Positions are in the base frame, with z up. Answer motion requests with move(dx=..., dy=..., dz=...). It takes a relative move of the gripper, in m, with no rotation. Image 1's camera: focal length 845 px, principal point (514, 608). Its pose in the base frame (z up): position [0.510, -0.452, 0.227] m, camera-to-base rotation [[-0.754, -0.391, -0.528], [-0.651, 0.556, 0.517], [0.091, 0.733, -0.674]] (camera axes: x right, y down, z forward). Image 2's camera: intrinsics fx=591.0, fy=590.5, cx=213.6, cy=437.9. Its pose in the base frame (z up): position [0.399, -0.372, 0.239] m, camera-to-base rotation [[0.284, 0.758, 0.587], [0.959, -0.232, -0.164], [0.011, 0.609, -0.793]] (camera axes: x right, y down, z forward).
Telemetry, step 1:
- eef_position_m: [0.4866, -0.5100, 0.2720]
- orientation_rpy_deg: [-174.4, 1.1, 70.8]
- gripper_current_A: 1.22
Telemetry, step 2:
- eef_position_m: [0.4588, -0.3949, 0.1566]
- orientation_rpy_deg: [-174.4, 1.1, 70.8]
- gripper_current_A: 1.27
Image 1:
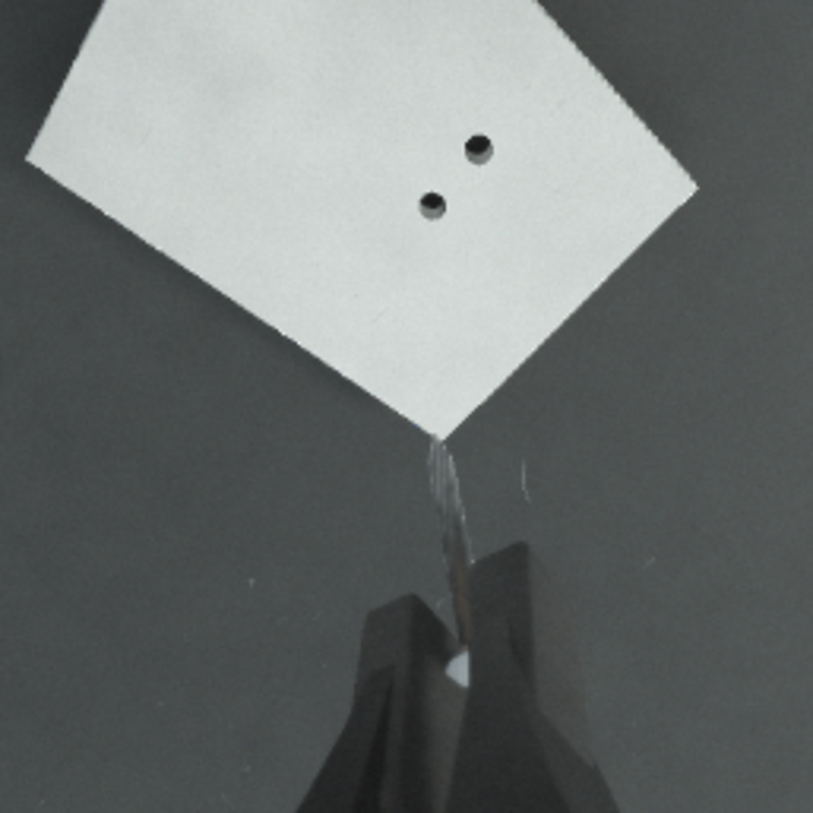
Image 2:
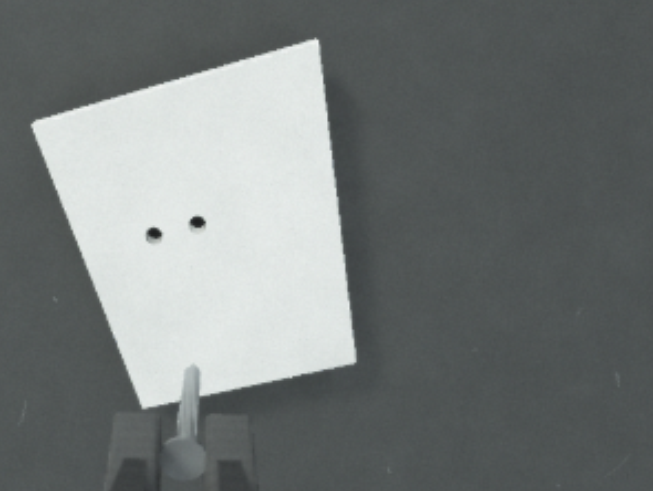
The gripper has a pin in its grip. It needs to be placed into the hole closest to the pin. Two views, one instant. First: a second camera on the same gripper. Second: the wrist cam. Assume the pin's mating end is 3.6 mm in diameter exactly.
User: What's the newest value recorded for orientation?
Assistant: [-174.4, 1.1, 70.8]
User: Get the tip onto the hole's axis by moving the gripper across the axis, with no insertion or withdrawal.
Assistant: move(dx=-0.0029, dy=0.0008, dz=0.0000)
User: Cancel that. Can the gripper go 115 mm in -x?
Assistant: move(dx=-0.1150, dy=0.0000, dz=0.0000)
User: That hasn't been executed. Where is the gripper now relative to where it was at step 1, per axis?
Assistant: [-0.0278, 0.1151, -0.1154]
